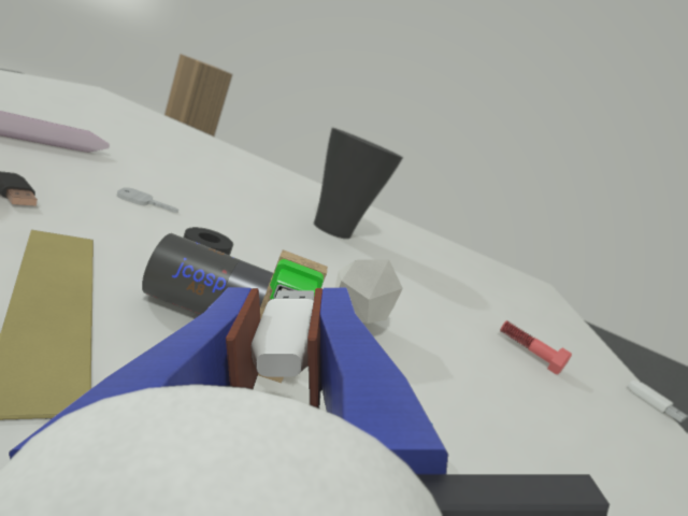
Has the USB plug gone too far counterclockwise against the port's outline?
Yes
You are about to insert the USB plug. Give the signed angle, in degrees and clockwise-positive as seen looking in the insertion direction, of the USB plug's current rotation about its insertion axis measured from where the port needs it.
-22°
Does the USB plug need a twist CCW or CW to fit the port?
It needs a 22° twist CW.
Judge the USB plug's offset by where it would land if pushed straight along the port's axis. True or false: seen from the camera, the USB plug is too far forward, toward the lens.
True
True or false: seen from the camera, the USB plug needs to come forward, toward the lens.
False
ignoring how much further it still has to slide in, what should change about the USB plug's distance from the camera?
make it farther
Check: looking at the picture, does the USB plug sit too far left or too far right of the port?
Too far right
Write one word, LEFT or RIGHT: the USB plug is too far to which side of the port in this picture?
RIGHT
